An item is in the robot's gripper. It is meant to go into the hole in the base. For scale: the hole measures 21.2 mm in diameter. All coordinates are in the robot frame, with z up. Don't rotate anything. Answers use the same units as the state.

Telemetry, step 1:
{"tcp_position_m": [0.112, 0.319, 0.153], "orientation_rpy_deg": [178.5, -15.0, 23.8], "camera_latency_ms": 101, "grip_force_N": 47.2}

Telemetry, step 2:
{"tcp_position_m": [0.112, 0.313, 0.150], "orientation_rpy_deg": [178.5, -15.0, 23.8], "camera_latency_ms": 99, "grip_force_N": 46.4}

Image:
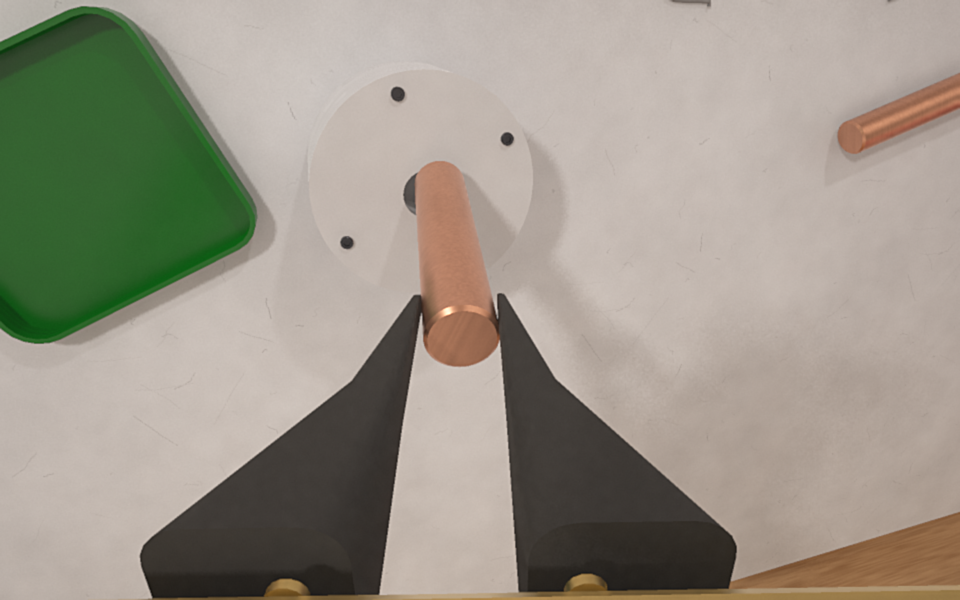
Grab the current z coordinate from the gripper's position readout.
0.150 m

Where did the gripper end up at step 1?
[0.112, 0.319, 0.153]

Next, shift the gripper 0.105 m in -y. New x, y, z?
[0.112, 0.208, 0.150]
